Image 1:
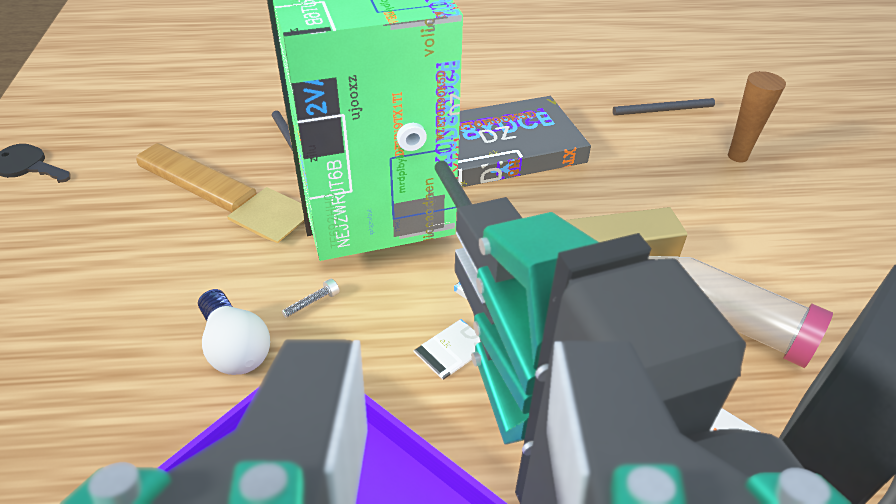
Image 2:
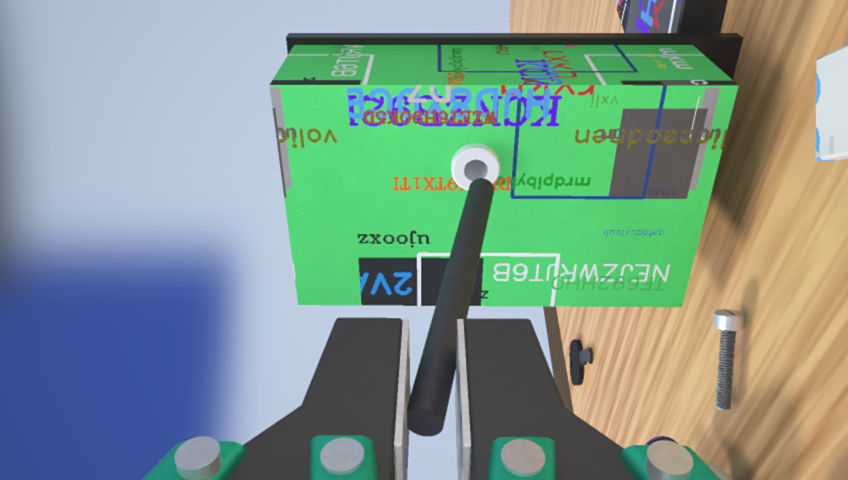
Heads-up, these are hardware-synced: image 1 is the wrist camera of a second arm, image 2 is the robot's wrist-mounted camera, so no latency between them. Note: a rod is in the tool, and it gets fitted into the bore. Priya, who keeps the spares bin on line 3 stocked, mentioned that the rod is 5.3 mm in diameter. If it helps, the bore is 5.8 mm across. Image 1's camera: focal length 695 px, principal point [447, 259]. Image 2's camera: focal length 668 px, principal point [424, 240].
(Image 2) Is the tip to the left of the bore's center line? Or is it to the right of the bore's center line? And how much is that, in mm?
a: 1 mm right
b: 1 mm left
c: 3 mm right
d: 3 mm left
a
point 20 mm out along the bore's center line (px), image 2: [480, 212]
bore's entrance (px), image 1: [412, 139]
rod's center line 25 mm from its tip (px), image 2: [464, 256]
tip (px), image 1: [441, 166]
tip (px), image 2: [481, 189]
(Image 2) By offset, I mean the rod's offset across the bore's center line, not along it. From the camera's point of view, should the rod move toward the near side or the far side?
Toward the far side.
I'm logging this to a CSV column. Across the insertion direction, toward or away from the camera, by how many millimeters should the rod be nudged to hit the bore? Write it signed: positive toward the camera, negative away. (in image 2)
-6
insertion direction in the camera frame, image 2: [0.01, -0.53, 0.85]
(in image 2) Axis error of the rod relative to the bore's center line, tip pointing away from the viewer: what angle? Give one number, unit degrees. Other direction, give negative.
0
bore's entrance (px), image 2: [475, 170]
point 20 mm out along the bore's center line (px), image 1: [426, 169]
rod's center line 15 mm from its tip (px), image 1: [452, 185]
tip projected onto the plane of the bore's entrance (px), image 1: [426, 137]
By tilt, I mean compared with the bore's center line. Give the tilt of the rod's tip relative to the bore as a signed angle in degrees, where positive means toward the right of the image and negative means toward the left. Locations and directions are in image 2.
+10°
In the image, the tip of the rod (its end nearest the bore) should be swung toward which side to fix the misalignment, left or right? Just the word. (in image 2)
left
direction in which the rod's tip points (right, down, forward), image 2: [0.19, -0.55, 0.82]
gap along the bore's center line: 20 mm
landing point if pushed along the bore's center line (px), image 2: [476, 149]
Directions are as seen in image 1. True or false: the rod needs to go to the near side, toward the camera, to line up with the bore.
True
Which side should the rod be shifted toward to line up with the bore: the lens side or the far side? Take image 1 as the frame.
the lens side
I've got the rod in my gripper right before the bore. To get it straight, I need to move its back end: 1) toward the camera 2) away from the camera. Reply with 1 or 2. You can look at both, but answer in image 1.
2
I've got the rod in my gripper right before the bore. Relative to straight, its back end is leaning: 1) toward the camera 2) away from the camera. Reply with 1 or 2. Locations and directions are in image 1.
1
